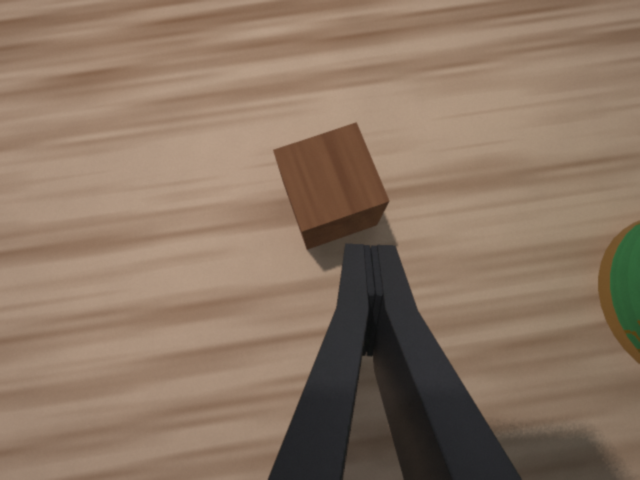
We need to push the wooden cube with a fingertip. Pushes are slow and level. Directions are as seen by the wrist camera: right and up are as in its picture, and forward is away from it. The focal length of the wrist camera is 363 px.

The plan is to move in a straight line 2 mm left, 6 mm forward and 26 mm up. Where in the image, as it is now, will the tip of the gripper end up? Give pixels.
[356, 180]

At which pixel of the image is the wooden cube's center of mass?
[329, 191]

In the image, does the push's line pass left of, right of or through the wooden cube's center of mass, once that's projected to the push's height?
Right of it

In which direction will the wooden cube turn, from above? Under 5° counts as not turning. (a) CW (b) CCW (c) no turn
b
